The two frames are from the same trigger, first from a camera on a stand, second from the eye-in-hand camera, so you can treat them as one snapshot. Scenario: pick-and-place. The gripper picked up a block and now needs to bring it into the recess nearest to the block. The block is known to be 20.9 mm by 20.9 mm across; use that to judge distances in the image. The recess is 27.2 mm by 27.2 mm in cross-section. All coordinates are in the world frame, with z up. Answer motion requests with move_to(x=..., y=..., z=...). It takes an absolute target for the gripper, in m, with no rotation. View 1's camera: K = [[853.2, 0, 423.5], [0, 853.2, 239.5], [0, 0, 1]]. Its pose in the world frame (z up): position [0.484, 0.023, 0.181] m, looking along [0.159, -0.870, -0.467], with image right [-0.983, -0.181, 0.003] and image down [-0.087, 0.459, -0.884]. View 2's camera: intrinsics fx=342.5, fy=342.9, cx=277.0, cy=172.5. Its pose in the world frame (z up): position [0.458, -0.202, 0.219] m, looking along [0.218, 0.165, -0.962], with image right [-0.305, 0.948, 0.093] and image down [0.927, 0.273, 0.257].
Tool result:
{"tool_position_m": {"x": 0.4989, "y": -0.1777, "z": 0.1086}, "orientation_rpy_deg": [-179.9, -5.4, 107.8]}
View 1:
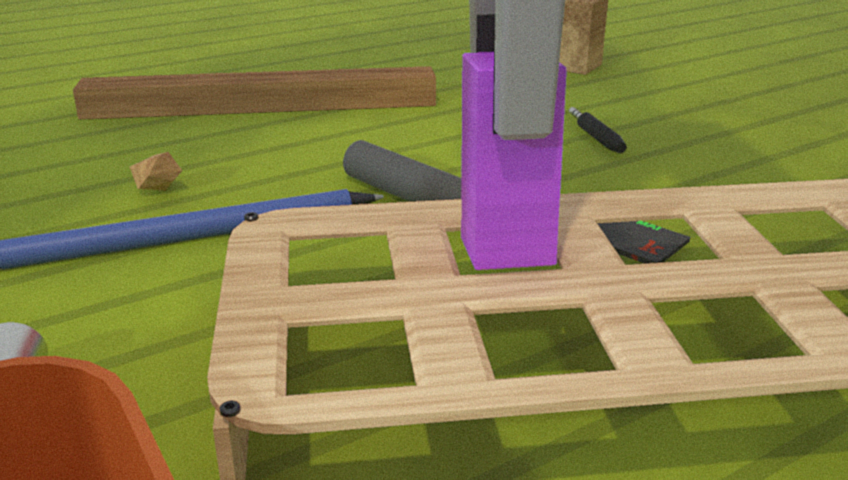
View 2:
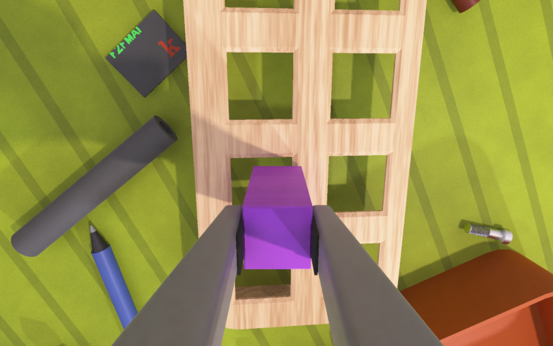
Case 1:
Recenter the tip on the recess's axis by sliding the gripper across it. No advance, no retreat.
move_to(x=0.5008, y=-0.1843, z=0.1086)
